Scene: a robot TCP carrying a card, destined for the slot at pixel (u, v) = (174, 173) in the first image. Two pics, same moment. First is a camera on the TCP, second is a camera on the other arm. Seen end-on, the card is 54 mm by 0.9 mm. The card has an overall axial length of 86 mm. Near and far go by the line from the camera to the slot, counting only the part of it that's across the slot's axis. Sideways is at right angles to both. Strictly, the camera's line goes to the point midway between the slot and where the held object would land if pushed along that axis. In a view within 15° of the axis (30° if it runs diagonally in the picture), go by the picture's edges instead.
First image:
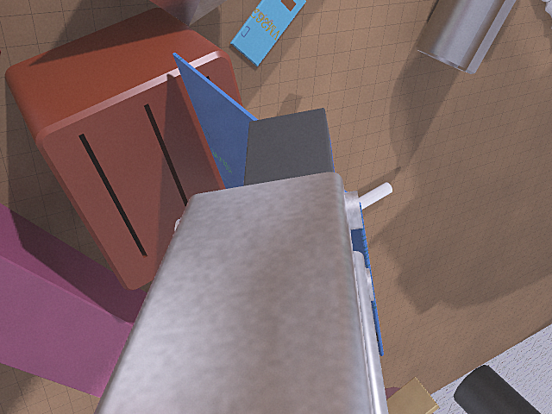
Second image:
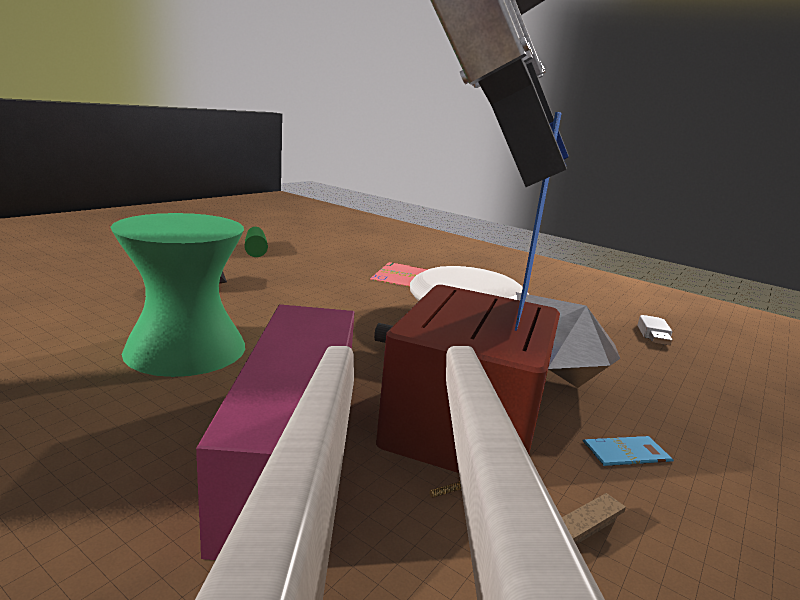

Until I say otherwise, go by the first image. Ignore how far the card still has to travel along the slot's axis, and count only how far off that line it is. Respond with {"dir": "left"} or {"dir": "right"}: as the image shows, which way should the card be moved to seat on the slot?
{"dir": "left"}
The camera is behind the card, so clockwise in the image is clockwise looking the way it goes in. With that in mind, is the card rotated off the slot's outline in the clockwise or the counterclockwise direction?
It's rotated off in the counterclockwise direction.
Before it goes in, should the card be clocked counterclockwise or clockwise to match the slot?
clockwise
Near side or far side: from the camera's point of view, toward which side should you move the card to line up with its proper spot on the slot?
Far side
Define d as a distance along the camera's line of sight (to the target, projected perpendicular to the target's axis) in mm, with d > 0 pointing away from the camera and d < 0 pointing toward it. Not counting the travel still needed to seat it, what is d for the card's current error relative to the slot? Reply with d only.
-8
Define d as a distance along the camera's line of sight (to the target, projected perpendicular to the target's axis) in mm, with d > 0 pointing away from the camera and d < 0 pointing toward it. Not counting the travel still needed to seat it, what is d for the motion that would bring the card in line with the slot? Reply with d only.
8
